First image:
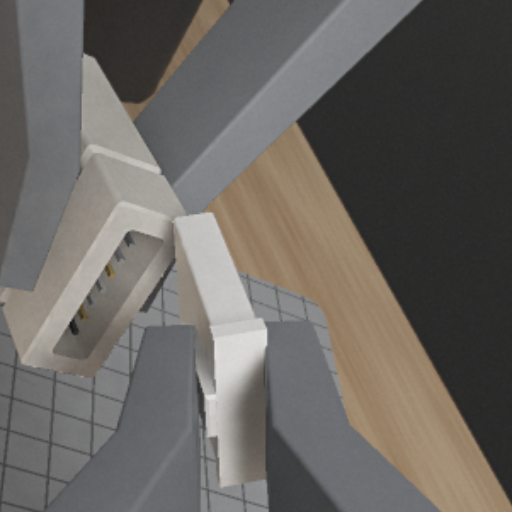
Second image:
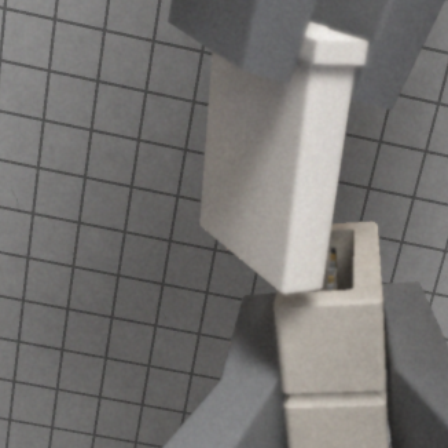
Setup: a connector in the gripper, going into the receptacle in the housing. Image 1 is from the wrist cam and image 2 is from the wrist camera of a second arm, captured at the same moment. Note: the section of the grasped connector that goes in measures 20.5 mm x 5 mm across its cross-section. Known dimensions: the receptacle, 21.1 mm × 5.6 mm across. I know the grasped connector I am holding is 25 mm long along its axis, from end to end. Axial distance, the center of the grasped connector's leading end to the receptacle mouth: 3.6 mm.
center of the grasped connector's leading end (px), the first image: (196, 283)
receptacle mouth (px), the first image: (106, 298)
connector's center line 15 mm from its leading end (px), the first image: (222, 356)
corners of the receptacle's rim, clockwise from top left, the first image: (129, 228), (165, 239), (86, 360), (50, 353)
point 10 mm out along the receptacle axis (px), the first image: (130, 350)
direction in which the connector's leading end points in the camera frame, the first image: [-0.18, -0.64, 0.75]
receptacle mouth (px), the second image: (331, 257)
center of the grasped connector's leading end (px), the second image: (256, 256)
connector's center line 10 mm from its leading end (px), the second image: (265, 169)
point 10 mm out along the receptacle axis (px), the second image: (325, 177)
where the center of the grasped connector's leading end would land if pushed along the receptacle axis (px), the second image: (259, 285)
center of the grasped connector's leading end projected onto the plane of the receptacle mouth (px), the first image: (186, 265)
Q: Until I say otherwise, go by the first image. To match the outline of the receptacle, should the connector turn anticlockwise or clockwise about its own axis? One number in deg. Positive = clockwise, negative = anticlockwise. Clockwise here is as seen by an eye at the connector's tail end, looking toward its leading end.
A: 35
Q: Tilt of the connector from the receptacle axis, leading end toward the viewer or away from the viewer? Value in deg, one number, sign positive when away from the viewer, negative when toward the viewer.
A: 10
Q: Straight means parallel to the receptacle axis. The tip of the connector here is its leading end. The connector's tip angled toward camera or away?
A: away
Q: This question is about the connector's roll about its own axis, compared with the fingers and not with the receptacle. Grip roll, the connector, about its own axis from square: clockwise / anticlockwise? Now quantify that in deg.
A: 0 degrees
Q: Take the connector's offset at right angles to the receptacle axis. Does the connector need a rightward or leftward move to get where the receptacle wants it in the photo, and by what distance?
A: Leftward, 11.1 mm
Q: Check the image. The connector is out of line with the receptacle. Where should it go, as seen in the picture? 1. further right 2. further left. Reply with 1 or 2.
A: 2
